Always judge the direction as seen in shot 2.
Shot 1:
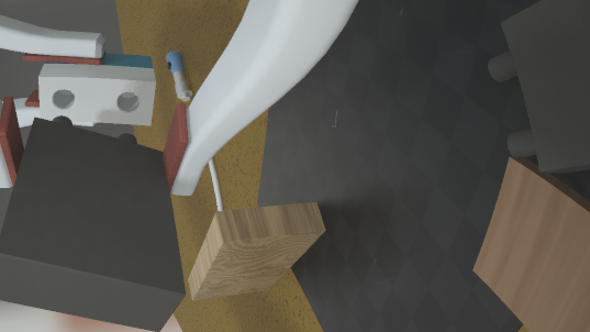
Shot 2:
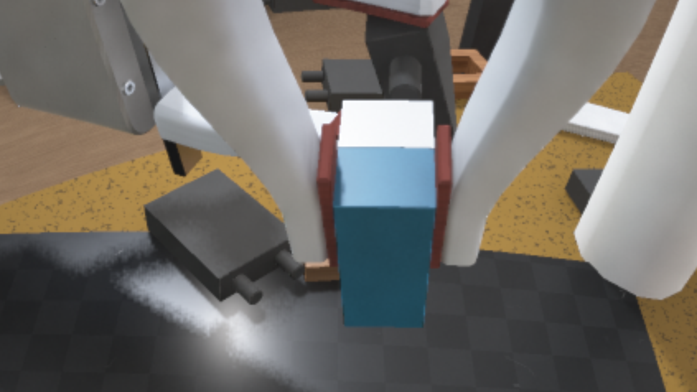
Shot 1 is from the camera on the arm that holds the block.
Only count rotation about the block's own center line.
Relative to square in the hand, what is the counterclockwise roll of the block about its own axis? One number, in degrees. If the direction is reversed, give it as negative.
15
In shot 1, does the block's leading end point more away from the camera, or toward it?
Away
